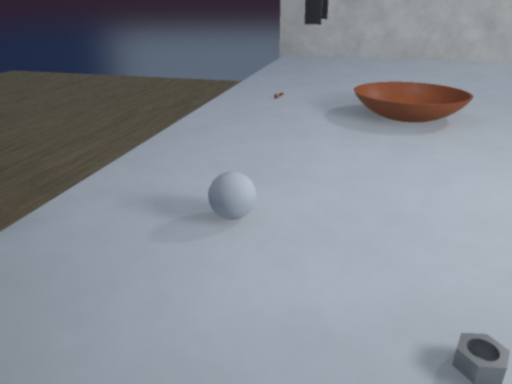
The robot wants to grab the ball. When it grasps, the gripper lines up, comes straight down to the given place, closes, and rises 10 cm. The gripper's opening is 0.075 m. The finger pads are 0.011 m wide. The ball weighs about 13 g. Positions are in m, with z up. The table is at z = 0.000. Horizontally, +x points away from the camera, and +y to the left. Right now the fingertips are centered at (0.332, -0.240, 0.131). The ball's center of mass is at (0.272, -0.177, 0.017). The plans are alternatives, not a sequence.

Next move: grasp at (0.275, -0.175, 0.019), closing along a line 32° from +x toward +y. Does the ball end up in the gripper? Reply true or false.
true

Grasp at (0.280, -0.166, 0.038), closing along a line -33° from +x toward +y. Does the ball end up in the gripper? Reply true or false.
false

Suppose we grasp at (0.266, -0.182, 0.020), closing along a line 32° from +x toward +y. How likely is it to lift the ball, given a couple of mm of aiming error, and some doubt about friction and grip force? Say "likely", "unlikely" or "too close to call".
likely

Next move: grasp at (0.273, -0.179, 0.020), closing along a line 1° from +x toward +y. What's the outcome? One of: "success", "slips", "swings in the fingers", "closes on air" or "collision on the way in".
success

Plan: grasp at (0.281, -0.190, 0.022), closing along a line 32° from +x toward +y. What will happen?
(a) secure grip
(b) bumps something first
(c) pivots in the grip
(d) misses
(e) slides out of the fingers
e

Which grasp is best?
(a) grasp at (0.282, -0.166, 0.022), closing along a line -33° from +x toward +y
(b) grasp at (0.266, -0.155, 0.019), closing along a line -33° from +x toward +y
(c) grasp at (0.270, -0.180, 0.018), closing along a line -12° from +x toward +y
(c)

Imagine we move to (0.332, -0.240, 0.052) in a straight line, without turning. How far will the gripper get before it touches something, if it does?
All the way

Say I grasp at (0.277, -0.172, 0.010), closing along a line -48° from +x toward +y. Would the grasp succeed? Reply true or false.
true

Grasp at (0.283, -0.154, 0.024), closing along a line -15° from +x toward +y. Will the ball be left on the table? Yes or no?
Yes

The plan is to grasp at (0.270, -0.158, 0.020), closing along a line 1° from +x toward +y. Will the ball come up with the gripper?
No.

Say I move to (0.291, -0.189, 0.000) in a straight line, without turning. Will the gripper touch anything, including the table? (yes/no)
yes

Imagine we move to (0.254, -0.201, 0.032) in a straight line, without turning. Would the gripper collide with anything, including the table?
No.
